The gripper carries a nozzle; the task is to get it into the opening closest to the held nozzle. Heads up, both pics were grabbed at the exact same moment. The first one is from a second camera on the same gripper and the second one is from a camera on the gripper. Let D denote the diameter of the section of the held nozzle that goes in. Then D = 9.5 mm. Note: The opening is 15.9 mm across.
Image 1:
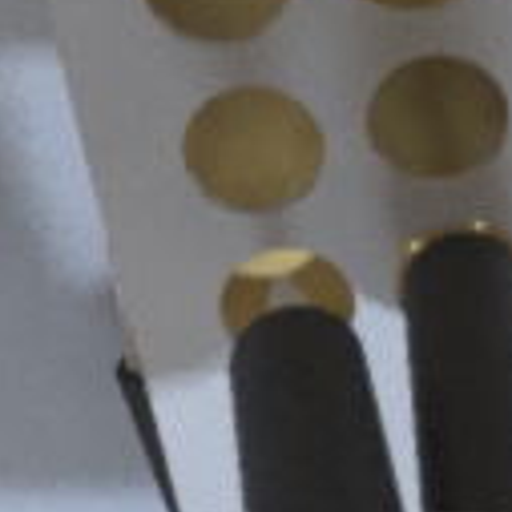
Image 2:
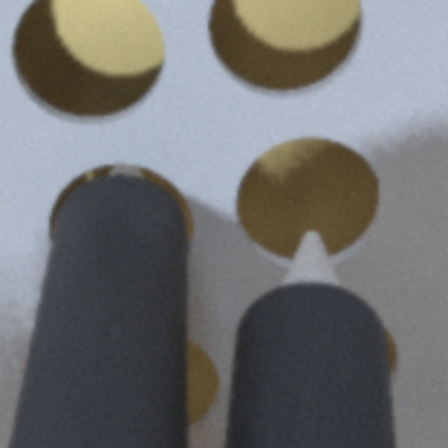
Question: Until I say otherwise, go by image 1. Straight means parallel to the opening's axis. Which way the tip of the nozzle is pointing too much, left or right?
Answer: It points too much to the left.
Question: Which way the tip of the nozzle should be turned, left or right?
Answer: It should be turned to the right.
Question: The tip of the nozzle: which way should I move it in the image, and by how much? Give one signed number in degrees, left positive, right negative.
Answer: -5°
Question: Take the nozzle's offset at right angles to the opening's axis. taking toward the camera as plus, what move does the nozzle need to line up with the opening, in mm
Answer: -3.9 mm
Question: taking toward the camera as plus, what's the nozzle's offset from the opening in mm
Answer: +3.9 mm
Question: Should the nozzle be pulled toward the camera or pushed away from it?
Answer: pushed
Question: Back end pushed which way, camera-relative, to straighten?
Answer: Away from the camera.
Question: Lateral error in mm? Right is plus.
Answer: -0.7 mm
